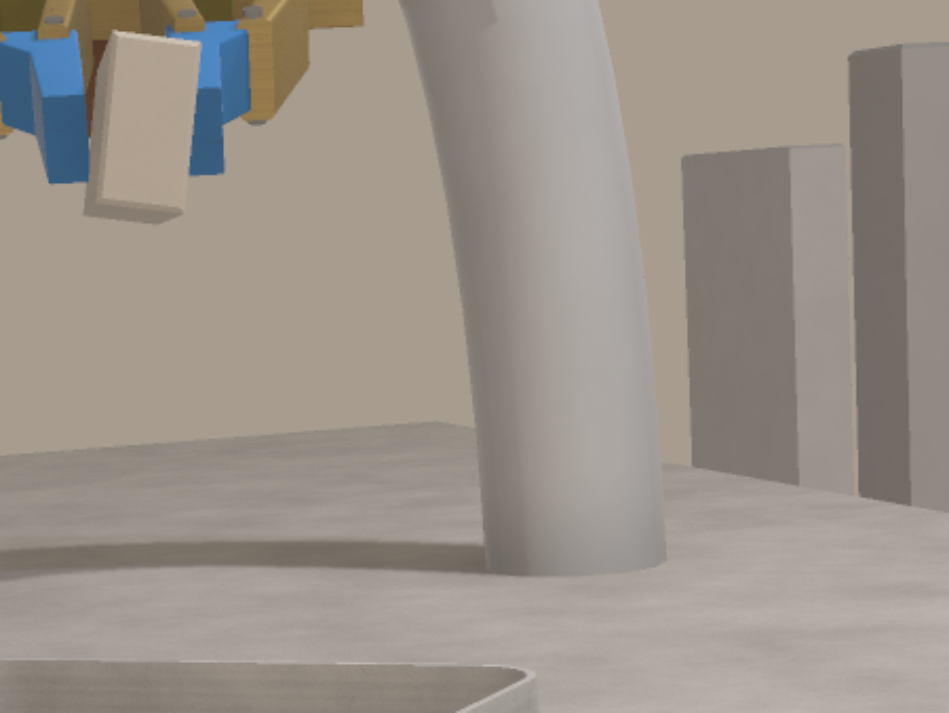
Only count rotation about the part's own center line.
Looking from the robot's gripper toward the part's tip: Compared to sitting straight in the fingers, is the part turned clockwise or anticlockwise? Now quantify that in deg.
anticlockwise, 10 degrees

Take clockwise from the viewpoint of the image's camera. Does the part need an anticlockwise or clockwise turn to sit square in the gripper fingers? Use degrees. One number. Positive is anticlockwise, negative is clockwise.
+10

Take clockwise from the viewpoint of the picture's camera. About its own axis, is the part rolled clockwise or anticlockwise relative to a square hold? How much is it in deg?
clockwise, 10 degrees
